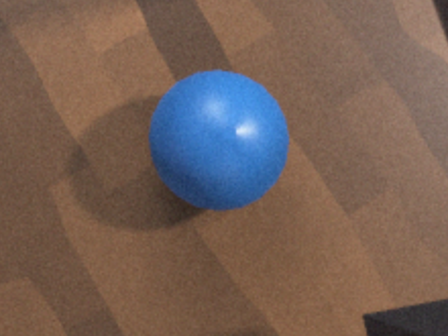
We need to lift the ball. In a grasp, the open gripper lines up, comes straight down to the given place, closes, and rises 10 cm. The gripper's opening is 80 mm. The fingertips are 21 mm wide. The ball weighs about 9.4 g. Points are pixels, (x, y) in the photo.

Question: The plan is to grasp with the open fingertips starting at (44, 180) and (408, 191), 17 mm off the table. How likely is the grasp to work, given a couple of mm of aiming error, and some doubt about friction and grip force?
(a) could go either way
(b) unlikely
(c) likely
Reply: c
